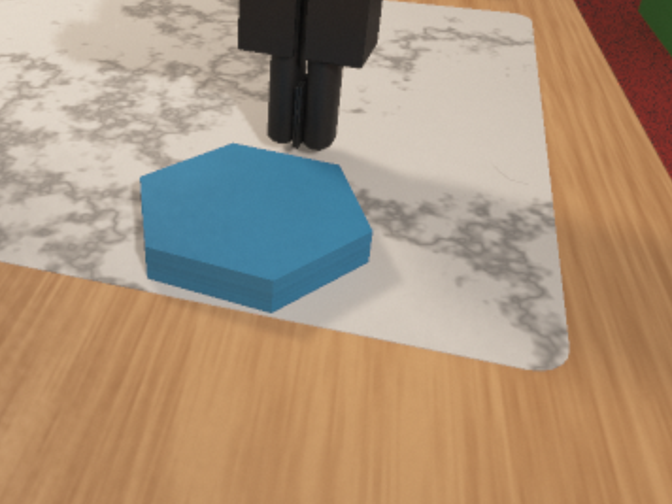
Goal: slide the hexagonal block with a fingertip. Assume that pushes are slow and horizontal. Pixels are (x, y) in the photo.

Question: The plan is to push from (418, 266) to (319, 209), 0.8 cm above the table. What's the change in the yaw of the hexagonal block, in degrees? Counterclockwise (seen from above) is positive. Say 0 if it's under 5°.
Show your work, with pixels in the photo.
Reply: In the photo, it goes mostly left.
The center of mass is at (249, 217).
The push's line passes above the center of mass.
Pushing left, above the center of mass, turns it counterclockwise.
Answer: 26
